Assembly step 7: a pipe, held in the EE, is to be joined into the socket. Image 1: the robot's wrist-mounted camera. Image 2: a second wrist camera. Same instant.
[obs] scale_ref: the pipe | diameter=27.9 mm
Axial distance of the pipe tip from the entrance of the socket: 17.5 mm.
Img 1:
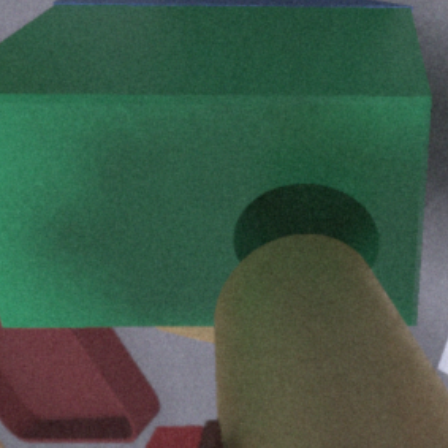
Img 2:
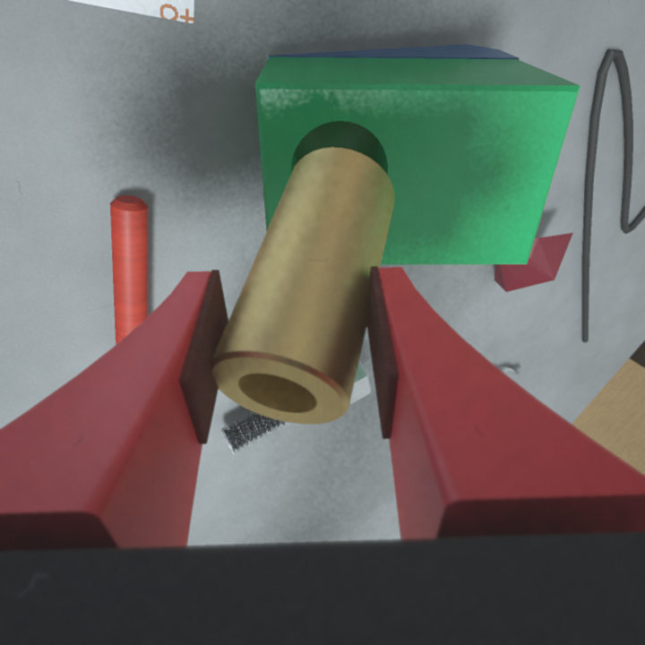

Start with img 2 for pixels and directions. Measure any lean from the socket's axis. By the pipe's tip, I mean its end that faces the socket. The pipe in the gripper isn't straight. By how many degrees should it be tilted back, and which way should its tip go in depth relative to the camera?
17°, tip away from the camera
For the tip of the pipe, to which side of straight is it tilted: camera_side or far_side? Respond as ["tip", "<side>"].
["tip", "camera_side"]
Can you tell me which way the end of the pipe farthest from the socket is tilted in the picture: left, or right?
Left
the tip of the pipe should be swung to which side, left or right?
left
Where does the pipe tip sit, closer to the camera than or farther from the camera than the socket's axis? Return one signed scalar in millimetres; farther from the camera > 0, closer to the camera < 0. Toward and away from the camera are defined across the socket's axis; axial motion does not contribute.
-0.1
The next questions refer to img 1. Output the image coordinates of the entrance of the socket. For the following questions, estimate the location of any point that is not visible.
[306, 243]
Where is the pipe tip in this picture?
[299, 314]
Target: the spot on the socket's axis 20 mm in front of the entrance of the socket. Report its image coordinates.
[296, 326]
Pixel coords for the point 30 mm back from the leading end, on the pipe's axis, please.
[337, 434]
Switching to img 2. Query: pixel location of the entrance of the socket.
[339, 172]
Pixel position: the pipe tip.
[341, 194]
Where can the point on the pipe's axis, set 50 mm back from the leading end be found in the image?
[289, 355]
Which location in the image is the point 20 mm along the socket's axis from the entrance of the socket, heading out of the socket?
[342, 198]
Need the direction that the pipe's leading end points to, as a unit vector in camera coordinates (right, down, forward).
[0.22, -0.80, 0.56]
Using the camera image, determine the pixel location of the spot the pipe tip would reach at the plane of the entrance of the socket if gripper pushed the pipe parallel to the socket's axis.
[338, 171]
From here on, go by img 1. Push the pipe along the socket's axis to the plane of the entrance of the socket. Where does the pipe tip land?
[307, 244]
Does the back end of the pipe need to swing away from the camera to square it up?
Yes
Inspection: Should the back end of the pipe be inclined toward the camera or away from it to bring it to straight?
The back end should be inclined 20° away from the camera.
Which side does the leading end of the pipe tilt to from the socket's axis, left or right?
Left
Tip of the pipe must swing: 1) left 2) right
2
